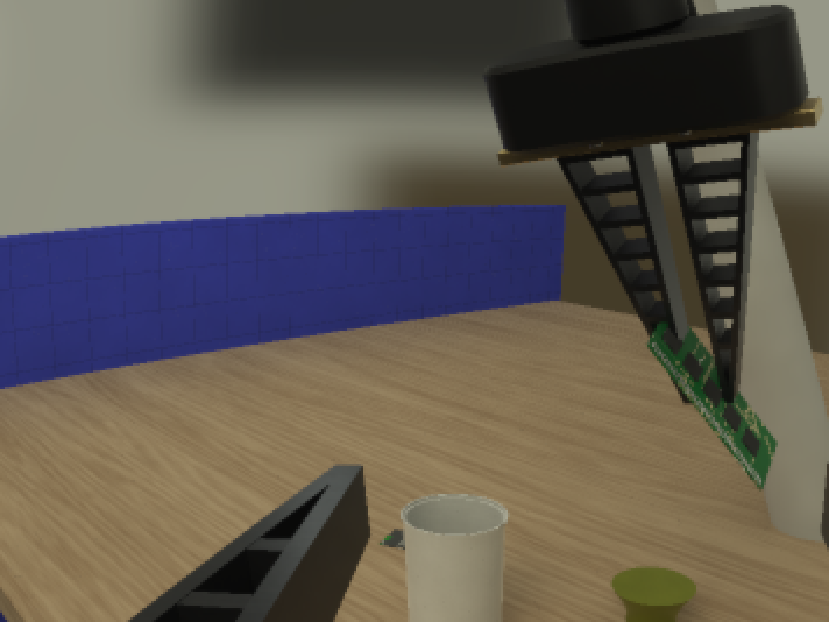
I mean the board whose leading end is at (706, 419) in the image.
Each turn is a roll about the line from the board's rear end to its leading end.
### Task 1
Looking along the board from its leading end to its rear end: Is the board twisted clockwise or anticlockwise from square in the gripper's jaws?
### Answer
anticlockwise

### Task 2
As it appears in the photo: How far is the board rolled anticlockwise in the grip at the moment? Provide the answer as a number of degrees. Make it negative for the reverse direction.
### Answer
26
